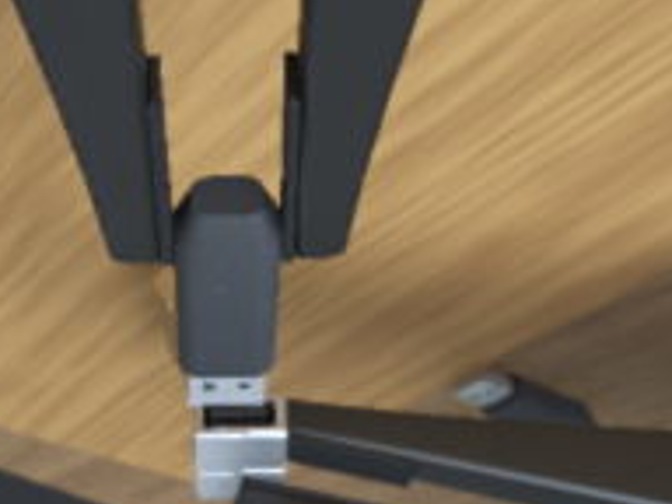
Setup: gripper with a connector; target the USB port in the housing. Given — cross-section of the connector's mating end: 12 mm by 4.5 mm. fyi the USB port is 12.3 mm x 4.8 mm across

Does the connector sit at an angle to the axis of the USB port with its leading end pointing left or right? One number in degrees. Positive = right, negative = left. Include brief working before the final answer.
Leading end at (226, 393)
30 mm back along its center line: (227, 280)
If it were straight, that would be at (222, 283)
The difference has a component of 5.1 px right
At about 7.14 px/mm, that's 5.1 / 7.14 = 0.7 mm
Its tail end leans asin(0.7 / 30) = 1° that way, so its leading end points left
=> -1
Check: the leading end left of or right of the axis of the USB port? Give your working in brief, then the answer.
Leading end at (226, 393), USB port at (239, 414)
Gap along the axis ≈ 11.7 mm
Pushed straight in, it lands at (227, 429)
Its miss has a component of 12.2 px left
Scale that way ≈ 5.99 px/mm
Offset = 12.2 / 5.99 = 2.0 mm
=> Left
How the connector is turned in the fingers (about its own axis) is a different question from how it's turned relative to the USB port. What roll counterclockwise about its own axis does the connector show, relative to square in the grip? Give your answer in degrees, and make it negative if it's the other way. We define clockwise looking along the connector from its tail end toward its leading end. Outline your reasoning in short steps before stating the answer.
Across its leading end, its midline runs from (188, 394) to (263, 392)
Square in the fingers, that would run from (188, 394) to (263, 392)
So it's rolled about 0°
=> 0
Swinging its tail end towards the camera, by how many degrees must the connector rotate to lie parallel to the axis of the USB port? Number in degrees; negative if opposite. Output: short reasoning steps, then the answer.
If it were straight, the connector would be seen about 31° from end-on
It's seen about 32° from end-on
Its tail end leans 32 - 31 = 1° farther from the camera, so its leading end points closer to the camera
=> 1
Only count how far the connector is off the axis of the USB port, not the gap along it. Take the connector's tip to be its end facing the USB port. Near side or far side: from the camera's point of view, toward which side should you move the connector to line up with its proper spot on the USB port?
Far side
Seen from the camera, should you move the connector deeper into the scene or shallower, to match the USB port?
Deeper
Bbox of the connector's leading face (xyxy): [188, 380, 264, 406]
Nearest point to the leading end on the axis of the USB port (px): (238, 378)
